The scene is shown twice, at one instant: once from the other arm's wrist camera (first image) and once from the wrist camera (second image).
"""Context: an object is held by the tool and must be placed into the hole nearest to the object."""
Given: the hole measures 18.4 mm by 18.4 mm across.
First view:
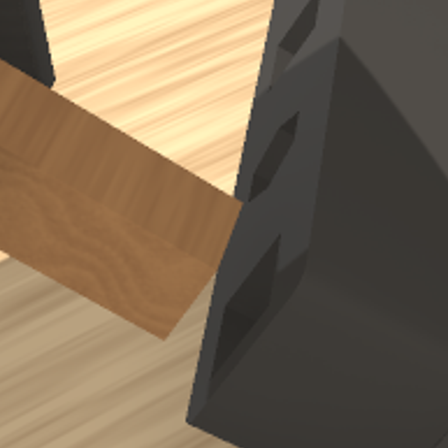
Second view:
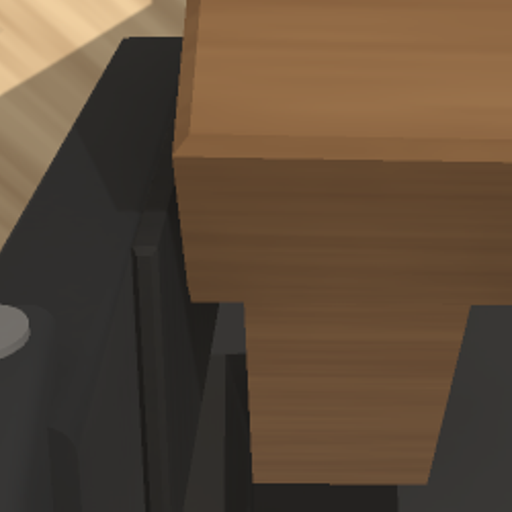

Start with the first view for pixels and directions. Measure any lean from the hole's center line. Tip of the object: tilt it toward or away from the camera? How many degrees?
Away, 4°
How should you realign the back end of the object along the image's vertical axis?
Tilt it down
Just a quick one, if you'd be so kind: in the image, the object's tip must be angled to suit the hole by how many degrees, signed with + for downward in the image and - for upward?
-3°
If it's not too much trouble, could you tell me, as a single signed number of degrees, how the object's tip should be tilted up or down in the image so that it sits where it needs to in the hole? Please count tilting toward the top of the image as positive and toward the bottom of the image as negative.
+3°
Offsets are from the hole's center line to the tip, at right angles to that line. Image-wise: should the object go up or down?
Down
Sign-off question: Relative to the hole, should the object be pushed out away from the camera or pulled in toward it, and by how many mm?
In toward the camera, 3.5 mm
